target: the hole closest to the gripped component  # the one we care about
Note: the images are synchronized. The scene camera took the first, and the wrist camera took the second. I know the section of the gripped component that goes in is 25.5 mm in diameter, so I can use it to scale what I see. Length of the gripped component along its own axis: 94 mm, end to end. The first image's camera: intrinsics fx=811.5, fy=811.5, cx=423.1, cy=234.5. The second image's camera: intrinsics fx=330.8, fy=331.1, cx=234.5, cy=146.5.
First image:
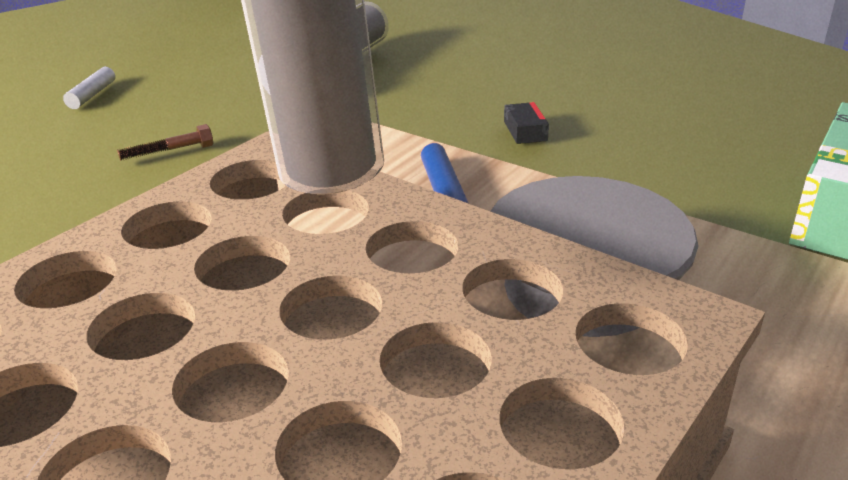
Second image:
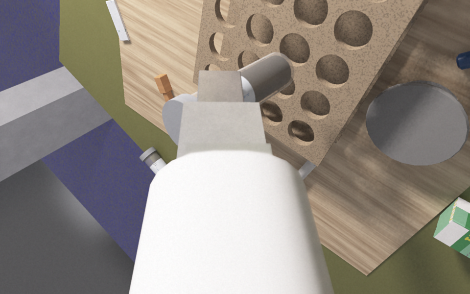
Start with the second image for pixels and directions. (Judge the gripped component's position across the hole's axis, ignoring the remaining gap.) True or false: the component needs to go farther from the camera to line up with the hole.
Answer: True

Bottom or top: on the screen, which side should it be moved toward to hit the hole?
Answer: top

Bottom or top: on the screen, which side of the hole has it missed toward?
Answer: bottom

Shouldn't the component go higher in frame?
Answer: Yes

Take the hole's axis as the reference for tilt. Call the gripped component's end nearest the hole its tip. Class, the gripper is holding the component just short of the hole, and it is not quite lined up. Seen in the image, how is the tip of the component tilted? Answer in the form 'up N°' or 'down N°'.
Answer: down 3.5°

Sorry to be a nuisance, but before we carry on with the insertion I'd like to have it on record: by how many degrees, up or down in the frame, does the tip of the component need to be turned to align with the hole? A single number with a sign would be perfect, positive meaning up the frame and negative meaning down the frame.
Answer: +3.5°

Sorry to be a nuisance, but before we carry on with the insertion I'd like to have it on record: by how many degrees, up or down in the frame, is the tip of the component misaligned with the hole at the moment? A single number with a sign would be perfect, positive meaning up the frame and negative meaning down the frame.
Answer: -3.5°
